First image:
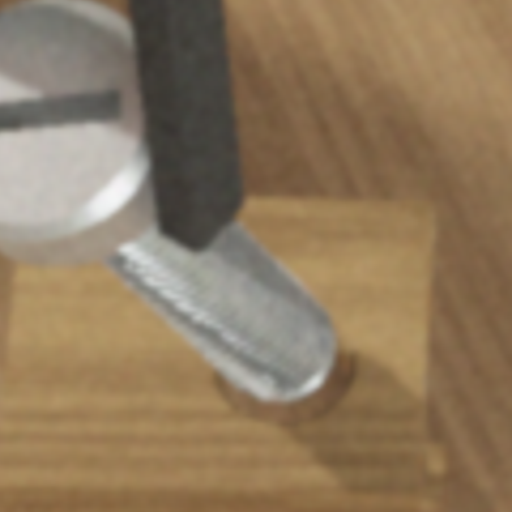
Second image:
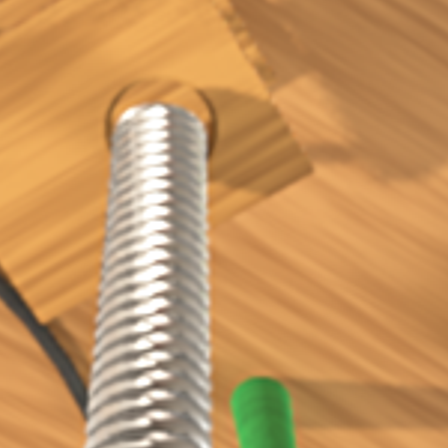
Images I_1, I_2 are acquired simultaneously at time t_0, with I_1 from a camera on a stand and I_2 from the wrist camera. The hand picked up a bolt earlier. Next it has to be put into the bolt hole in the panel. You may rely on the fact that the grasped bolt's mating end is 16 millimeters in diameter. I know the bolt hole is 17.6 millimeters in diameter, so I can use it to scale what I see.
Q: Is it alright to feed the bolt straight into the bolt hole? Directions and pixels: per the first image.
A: No. Swing the bolt's tail end 15 degrees right and 17 degrees farther from the camera, pivoting on its tip. Then push it straight in.
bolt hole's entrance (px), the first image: (284, 365)
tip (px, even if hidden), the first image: (282, 348)
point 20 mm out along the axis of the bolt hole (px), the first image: (275, 278)
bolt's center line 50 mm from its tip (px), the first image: (165, 237)
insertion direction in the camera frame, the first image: [0.04, 0.61, 0.80]
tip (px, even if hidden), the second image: (159, 135)
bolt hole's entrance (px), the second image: (161, 129)
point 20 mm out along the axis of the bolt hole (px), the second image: (161, 169)
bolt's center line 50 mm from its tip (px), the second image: (150, 384)
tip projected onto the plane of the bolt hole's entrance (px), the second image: (159, 128)
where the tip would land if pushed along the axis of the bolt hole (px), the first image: (283, 363)
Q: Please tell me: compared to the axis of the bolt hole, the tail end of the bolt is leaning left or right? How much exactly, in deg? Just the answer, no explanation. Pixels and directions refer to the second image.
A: left, 1 degree
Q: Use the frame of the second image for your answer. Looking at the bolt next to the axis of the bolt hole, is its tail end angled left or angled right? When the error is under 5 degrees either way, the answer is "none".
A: none
